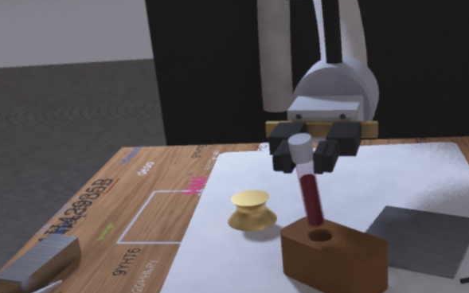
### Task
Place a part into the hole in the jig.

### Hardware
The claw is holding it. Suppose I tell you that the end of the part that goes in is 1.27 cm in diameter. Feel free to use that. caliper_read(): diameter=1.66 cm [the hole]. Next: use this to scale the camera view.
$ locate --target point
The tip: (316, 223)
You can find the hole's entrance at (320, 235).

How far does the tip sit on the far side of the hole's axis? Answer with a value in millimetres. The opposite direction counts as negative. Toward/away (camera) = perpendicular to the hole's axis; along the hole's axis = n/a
-4
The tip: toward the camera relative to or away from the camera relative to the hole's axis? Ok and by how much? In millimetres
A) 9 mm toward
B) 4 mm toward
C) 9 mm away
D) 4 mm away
B
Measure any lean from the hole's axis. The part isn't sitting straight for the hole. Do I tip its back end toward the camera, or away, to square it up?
Away
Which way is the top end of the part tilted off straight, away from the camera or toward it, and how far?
Toward the camera, 9 degrees
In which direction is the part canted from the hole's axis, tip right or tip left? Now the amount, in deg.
right, 7°
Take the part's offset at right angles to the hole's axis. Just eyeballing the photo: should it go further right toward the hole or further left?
It should go further right.
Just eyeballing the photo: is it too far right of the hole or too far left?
It's too far left.
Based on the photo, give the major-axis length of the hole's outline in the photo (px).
23 px
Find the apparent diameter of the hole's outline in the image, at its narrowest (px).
11 px
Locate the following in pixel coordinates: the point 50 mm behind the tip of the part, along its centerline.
(304, 163)
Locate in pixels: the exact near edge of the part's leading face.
(316, 227)
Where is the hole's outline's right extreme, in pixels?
(332, 234)
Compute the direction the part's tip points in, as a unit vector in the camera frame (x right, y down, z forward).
[0.22, 0.84, 0.50]
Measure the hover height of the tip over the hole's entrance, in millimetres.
12 mm
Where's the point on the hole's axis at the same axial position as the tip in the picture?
(320, 220)
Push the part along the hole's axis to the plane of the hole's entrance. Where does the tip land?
(317, 237)
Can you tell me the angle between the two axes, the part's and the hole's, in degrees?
11°
